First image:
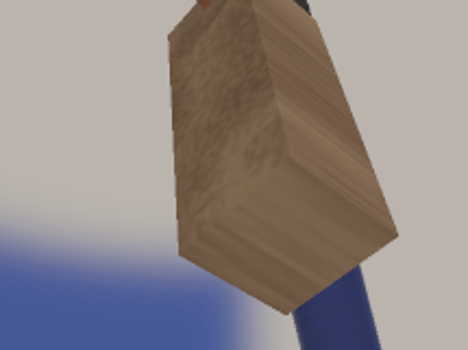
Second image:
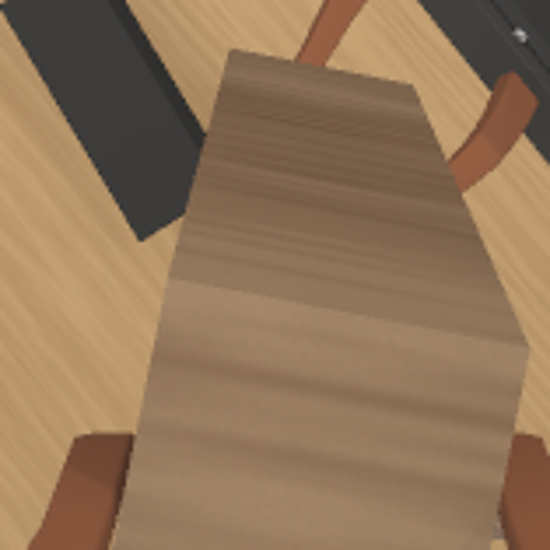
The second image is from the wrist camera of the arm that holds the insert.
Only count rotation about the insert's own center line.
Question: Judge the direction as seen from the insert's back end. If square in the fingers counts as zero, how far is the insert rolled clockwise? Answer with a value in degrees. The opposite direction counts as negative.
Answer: 11
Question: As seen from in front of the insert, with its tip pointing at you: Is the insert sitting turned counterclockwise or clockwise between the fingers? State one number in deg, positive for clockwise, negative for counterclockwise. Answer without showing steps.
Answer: -11
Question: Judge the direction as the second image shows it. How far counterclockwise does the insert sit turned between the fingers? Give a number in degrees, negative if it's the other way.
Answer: -11
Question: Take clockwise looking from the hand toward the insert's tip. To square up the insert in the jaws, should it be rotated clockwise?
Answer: No
